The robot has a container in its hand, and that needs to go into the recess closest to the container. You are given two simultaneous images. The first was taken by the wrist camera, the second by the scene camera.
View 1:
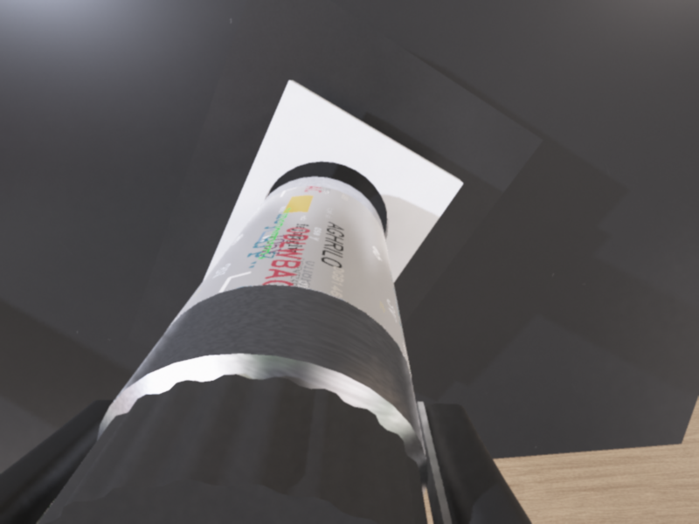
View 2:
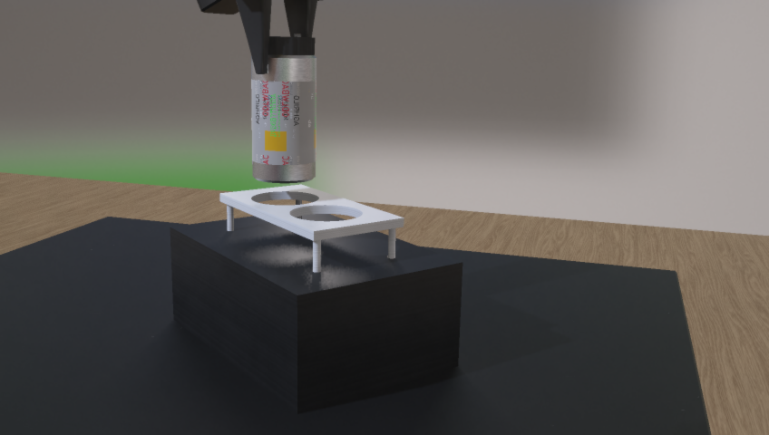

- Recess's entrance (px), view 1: (324, 226)
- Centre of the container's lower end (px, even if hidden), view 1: (318, 240)
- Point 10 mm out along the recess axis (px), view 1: (322, 235)
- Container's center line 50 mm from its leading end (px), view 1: (299, 324)
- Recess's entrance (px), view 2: (285, 198)
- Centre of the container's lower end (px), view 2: (284, 178)
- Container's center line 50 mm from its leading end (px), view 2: (284, 109)
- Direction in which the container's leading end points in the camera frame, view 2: [-0.03, 0.98, 0.22]
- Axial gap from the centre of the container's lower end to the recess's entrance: 15.1 mm
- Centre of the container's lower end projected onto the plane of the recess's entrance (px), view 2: (284, 198)
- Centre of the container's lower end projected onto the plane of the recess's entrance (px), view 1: (322, 225)
